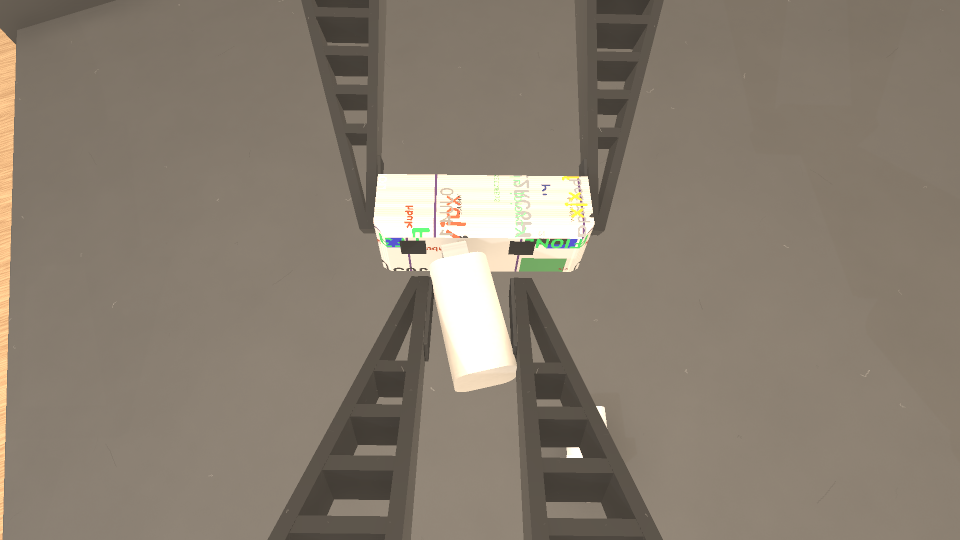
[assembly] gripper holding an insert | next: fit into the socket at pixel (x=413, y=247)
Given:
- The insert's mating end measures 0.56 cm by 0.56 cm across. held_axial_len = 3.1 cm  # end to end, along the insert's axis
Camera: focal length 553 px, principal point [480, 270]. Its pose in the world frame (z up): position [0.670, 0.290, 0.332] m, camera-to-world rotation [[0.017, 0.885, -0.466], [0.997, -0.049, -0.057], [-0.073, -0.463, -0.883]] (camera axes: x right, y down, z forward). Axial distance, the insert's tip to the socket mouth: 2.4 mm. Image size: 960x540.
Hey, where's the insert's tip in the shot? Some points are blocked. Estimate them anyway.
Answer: [453, 249]

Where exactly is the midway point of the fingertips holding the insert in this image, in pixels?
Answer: [471, 286]

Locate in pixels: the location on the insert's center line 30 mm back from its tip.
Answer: [484, 373]

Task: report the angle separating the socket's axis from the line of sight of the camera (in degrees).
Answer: 58.1°

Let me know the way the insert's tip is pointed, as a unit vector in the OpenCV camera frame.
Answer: [-0.23, -0.85, 0.48]

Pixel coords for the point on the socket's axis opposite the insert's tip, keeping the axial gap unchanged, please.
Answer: [412, 256]

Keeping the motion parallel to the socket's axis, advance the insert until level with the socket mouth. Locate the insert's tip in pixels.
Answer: [453, 240]

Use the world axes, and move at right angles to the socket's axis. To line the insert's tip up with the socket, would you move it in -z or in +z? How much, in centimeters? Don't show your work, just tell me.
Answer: -z, 0.2 cm

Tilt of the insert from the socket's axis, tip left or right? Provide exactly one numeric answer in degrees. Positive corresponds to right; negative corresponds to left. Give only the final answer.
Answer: -12.4

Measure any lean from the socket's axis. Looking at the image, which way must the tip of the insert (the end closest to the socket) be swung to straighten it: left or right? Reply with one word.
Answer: right

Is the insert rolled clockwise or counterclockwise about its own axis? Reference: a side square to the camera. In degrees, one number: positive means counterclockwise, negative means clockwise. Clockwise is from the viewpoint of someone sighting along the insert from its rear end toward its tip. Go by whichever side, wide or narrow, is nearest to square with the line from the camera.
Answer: -6.0

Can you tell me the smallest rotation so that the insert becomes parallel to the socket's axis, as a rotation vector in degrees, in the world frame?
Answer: [0, -1, -12]

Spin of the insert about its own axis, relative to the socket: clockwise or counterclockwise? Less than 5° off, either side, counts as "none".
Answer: none

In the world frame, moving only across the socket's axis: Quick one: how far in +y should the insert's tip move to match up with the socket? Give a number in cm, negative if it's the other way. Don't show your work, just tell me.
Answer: -1.0

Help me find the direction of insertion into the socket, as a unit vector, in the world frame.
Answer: [-1.00, 0.00, -0.03]

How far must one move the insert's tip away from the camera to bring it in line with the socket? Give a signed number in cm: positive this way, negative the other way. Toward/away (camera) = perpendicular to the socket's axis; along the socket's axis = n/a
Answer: 0.4

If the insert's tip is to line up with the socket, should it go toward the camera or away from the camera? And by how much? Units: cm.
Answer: Away, 0.4 cm

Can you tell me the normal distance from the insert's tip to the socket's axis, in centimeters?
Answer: 1.0 cm
